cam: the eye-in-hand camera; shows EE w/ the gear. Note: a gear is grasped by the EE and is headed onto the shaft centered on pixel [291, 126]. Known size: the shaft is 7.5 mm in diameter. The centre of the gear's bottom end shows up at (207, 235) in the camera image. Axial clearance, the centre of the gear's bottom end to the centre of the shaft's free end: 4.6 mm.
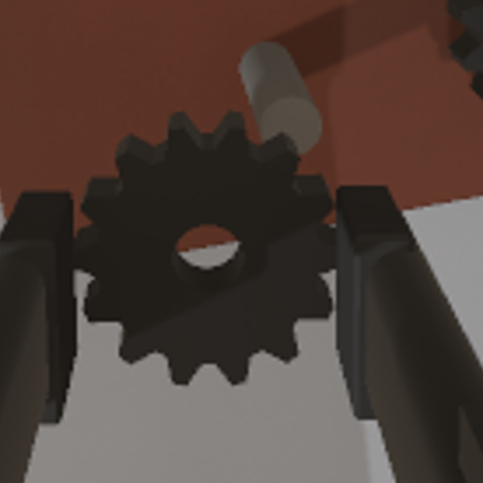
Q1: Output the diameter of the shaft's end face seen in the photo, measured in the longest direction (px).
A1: 62
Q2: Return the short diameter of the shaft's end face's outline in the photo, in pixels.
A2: 59
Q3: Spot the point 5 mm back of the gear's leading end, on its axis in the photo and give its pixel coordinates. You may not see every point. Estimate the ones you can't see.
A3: (207, 250)
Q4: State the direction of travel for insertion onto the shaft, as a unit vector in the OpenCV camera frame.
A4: [-0.05, -0.24, 0.97]
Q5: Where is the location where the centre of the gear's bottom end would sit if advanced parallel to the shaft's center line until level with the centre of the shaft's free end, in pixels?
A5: (204, 220)
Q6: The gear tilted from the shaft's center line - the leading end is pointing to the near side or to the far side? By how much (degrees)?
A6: 4° to the far side
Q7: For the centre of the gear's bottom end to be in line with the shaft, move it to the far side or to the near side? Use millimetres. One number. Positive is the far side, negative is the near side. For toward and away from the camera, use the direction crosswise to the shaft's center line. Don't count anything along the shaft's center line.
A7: -8.7
